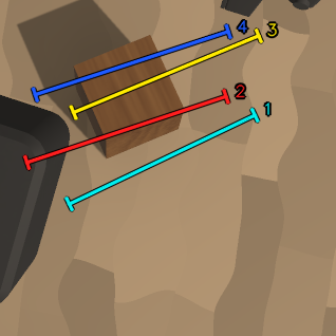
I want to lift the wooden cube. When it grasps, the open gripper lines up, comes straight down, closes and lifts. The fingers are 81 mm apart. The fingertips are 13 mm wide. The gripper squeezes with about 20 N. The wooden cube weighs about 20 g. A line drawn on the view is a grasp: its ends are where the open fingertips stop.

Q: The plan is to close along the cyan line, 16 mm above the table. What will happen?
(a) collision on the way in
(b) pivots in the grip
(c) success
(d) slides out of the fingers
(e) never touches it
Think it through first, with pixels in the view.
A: Open fingertips: (69, 204) and (254, 115)
Way in: clear.
Between the pads: nothing. They close 5 mm to the side of it.
Answer: e
